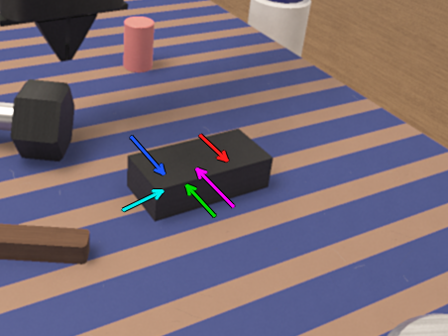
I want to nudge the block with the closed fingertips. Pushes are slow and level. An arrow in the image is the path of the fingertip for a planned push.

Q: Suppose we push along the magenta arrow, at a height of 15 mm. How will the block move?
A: It slides along with almost no turn.
